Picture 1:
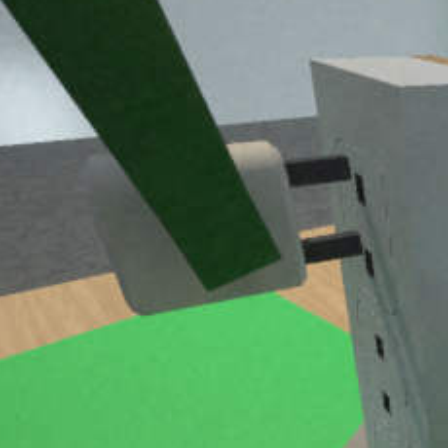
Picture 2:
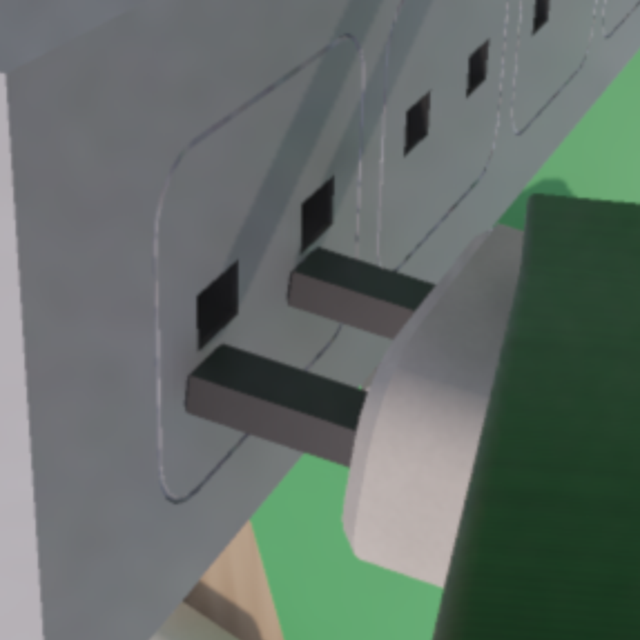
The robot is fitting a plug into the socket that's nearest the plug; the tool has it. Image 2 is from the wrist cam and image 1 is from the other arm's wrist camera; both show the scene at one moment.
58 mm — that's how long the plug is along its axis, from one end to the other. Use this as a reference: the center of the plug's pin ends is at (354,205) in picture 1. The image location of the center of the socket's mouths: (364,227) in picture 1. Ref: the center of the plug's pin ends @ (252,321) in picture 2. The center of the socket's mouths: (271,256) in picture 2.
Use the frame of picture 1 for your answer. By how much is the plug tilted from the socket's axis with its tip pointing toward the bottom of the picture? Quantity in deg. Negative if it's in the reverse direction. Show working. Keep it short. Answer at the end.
Tip at (354,205)
50 mm back along its center line: (148,234)
If it were straight, that would be at (148,238)
The difference has a component of 4.4 px toward the top of the picture
At about 4.35 px/mm, that's 4.4 / 4.35 = 1.0 mm
Its rear end leans asin(1.0 / 50) = 1° that way, so its tip points toward the bottom of the picture
So: 1
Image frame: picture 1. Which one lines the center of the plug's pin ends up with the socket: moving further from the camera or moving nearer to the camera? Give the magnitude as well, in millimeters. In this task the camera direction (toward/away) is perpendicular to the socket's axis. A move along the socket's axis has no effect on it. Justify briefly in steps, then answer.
Picture 1: tip at (354,205), socket at (364,227)
Picture 2: tip at (252,321), socket at (271,256)
Let g be the gap along the axis, d the offset away from picture 1's camera, and s the offset downward in picture 1
s ≈ -6.4 mm
In picture 1 it looks 1.3 mm out along the axis: 0.95 g + 0.31 d + 0.01 s = 1.3
In picture 2 it looks 6.5 mm across the axis (down is positive): 0.66 d - 0.75 s = 6.5
Solving: g = 0.6 mm, d = 2.6 mm
So: Nearer, 2.6 mm
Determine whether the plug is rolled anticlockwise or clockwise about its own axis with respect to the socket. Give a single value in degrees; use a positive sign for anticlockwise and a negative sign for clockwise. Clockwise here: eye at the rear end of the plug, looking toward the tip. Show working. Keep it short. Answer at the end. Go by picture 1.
Across its tip, its midline runs from (347,155) to (361,252)
Matched to the socket, that would run from (347,155) to (361,252)
So it's rolled about 0°
So: 0
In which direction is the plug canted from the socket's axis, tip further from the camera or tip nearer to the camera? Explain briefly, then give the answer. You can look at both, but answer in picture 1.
If it were straight, the plug would be seen about 72° from end-on
It's seen about 79° from end-on
Its rear end leans 79 - 72 = 7° further from the camera, so its tip points nearer to the camera
So: Nearer
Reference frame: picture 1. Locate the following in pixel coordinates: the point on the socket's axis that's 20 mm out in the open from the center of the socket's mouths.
(291,241)
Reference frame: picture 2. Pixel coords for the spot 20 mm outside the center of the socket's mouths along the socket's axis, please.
(465,300)
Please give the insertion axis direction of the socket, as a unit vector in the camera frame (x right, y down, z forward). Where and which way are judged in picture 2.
[-0.96, -0.21, 0.18]
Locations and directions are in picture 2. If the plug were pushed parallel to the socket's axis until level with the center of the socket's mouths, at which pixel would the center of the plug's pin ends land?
(246,320)
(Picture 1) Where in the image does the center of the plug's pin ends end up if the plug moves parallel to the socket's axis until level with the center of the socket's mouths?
(356,205)
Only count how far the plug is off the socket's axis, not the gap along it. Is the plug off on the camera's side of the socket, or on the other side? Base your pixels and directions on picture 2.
the camera's side
